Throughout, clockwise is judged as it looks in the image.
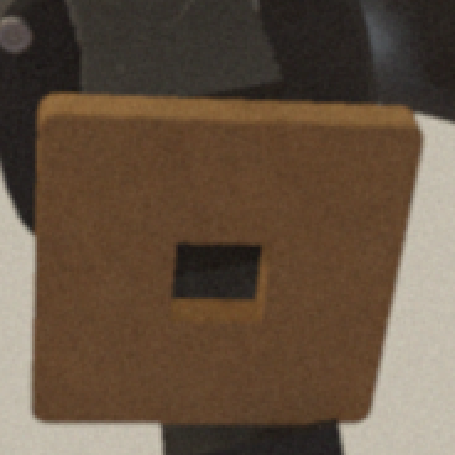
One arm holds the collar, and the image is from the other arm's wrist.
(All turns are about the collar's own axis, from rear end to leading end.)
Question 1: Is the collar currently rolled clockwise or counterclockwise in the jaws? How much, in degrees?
Clockwise, 15°
